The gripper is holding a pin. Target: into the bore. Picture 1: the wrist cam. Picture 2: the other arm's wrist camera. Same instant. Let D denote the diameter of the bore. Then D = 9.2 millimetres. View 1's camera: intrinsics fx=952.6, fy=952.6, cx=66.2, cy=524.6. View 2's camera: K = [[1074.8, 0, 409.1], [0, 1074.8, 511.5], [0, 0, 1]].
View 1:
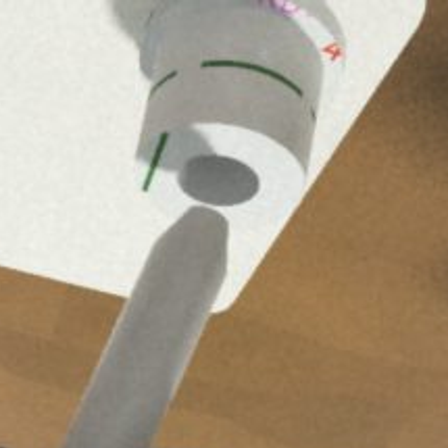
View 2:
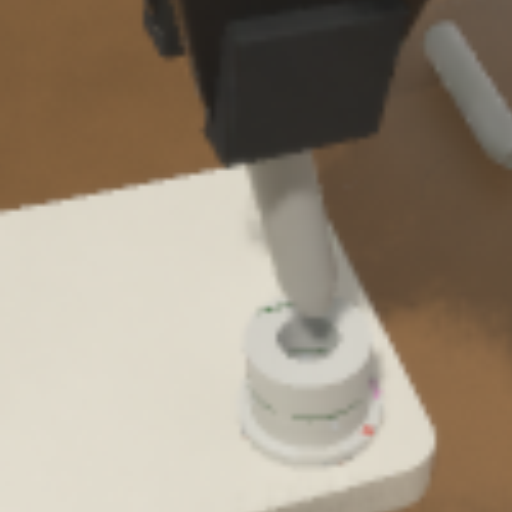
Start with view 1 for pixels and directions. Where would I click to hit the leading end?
(208, 218)
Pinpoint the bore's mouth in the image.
(217, 181)
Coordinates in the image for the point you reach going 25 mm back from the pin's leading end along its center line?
(114, 428)
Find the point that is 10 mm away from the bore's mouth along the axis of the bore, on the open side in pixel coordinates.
(202, 262)
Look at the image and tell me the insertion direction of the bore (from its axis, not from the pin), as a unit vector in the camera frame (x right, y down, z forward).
[0.20, -0.95, 0.24]
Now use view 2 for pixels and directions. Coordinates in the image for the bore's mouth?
(308, 337)
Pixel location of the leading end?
(315, 306)
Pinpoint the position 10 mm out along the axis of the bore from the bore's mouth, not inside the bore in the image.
(307, 287)
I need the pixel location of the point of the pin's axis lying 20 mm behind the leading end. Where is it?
(284, 181)
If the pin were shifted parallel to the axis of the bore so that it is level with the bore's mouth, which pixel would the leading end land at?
(315, 333)
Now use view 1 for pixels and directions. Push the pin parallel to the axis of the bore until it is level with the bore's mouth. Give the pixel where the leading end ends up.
(216, 174)
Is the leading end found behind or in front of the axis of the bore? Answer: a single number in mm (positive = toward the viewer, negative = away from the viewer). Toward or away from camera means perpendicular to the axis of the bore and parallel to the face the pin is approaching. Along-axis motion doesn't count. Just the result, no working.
1.3
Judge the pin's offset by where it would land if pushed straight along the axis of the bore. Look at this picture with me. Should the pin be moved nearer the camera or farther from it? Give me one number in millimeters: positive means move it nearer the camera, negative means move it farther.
-1.3 mm
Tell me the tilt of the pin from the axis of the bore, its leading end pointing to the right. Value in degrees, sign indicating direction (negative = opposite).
12
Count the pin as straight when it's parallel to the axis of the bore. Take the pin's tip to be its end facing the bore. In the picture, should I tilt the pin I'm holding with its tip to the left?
Yes
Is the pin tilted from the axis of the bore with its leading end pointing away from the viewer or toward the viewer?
Toward
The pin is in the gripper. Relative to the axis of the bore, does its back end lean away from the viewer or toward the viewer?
Away
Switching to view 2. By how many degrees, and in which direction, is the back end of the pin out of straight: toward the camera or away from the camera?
9°, away from the camera
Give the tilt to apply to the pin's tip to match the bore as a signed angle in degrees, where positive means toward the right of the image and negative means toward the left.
-10°
